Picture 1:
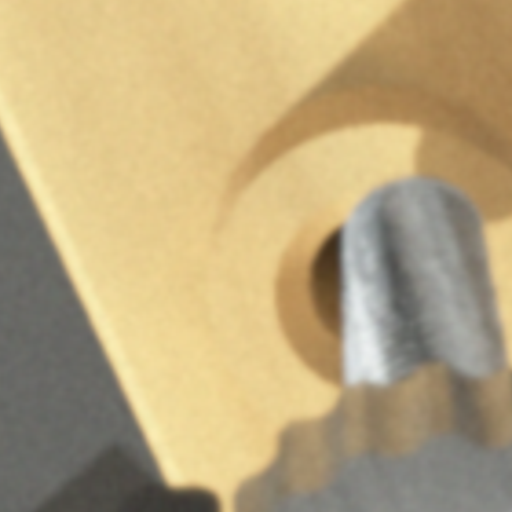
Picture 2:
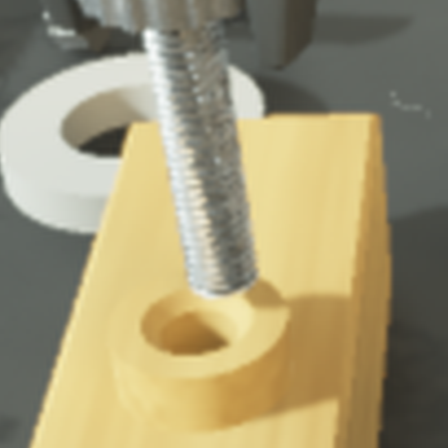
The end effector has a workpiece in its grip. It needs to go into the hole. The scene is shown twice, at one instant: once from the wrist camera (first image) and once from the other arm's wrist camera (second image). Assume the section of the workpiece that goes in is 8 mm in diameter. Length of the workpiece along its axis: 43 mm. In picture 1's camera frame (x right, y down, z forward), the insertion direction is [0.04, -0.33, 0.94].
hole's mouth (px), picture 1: x=385, y=295
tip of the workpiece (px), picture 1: x=413, y=240
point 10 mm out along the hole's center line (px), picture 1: x=389, y=362
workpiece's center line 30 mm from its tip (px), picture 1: x=442, y=498
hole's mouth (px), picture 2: x=196, y=320
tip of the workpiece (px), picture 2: x=223, y=278
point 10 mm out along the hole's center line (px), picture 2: x=184, y=246
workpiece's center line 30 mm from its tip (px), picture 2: x=185, y=41
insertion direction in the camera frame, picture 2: [0.12, 0.78, 0.62]
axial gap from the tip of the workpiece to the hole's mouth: 3 mm
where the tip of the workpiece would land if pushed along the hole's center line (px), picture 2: x=227, y=300
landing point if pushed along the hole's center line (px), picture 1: x=412, y=221

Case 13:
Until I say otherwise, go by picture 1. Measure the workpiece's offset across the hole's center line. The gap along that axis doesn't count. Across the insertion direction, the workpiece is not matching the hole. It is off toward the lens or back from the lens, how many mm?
Toward the lens, 4 mm.

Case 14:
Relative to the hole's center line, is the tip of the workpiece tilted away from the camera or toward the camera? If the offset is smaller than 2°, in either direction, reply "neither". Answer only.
toward

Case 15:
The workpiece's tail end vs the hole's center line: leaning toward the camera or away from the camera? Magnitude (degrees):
away, 2.5°

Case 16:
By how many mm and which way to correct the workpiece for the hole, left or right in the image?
2 mm left

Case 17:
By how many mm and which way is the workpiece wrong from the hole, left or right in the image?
2 mm right

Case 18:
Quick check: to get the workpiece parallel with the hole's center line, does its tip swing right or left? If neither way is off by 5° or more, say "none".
none

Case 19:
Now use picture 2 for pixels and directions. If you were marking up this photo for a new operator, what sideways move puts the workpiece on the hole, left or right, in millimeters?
Left, 4 mm

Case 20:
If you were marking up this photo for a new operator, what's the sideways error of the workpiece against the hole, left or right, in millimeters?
Right, 4 mm
